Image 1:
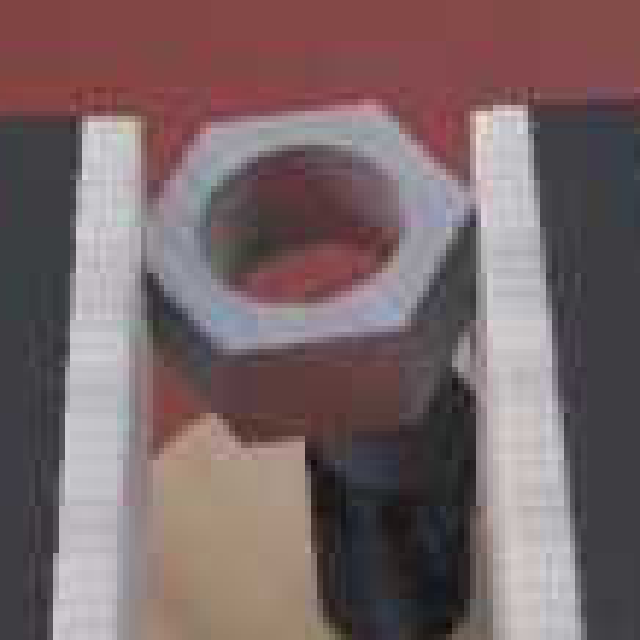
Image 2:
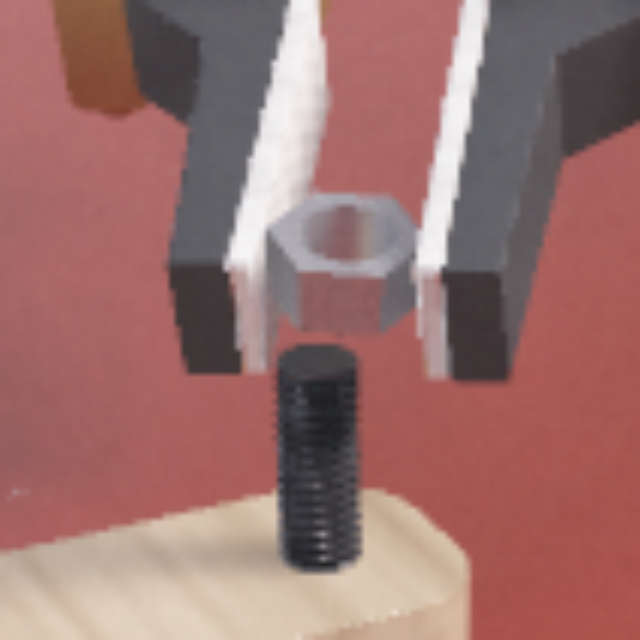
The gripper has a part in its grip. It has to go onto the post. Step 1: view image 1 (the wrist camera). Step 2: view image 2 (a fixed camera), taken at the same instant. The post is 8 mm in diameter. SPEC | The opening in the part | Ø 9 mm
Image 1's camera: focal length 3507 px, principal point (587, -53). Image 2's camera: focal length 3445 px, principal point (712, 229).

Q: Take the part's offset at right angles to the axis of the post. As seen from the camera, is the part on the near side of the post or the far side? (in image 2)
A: near
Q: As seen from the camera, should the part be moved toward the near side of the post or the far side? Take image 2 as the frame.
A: far
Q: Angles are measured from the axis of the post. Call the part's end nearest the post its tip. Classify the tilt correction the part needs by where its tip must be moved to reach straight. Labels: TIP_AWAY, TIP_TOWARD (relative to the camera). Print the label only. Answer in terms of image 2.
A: TIP_TOWARD
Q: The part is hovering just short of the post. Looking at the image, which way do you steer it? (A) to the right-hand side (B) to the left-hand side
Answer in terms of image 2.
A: B
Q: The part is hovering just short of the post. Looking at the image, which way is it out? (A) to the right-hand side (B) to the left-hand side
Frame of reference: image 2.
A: A
